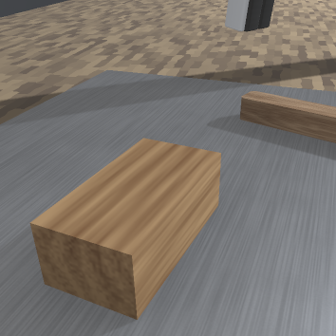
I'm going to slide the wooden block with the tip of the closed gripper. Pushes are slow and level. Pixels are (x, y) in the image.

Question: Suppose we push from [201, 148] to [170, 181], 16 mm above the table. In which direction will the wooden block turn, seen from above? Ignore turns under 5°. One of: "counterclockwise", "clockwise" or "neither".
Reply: neither
